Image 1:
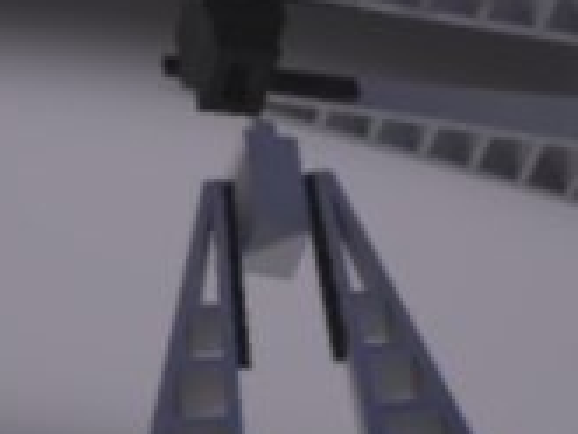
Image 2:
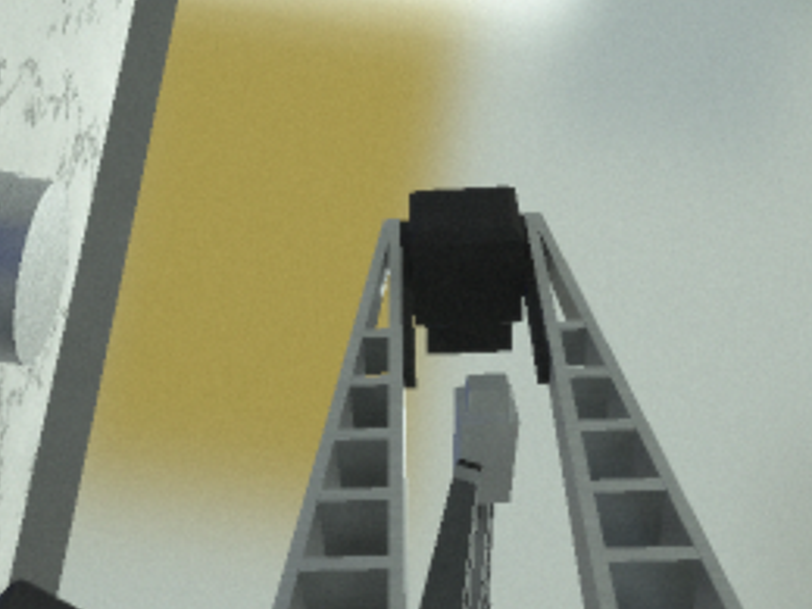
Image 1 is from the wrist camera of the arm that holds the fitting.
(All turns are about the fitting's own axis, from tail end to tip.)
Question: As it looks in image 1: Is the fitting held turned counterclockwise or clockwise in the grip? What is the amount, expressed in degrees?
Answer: 21° clockwise
